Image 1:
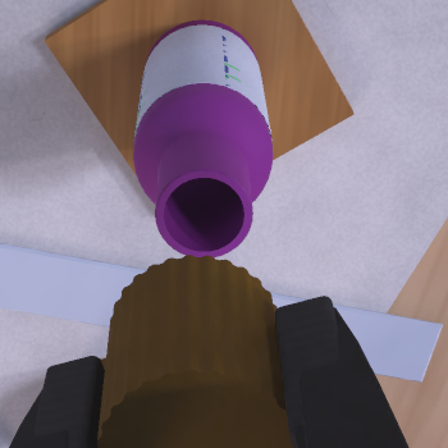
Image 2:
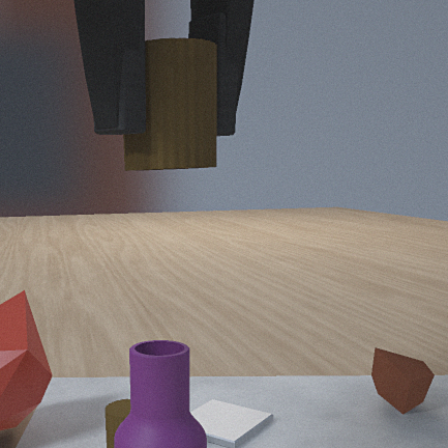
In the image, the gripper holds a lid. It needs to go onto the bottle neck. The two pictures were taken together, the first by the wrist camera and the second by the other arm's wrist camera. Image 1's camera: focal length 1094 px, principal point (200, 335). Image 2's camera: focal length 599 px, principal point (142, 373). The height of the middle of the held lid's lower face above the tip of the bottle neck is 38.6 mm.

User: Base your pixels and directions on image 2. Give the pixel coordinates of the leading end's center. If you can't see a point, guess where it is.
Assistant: (170, 168)

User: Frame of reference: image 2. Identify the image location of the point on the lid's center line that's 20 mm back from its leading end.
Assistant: (168, 59)

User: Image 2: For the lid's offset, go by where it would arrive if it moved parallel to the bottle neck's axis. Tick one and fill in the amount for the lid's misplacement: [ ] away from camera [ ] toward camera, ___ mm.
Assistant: Toward camera, 3 mm

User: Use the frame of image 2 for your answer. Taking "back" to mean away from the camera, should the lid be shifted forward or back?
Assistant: back

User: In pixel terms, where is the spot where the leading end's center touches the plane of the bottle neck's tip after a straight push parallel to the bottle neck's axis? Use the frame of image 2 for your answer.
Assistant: (171, 351)

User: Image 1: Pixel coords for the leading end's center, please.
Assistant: (195, 330)

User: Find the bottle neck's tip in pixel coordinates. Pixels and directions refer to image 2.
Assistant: (159, 348)

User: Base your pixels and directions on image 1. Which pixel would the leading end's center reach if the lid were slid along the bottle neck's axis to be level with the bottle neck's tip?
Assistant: (195, 192)

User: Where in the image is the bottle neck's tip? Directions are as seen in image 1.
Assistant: (204, 215)

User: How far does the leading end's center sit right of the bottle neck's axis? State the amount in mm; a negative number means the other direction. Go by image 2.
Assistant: 3

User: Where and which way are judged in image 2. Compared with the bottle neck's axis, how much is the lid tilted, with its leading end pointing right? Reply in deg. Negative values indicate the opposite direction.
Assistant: 1

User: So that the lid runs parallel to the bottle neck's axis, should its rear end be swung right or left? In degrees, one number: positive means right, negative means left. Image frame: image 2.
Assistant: 1

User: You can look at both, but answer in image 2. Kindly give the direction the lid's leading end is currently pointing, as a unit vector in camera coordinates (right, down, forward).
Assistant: [0.04, 0.95, 0.31]

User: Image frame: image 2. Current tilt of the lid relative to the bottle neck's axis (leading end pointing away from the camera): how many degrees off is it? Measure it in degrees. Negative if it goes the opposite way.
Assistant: -1

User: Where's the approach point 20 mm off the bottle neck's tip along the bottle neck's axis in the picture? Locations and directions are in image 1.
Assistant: (205, 280)

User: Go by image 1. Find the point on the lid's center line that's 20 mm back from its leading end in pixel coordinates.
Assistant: (197, 442)

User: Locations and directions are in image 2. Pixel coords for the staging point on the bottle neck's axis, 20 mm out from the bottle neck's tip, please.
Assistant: (158, 259)
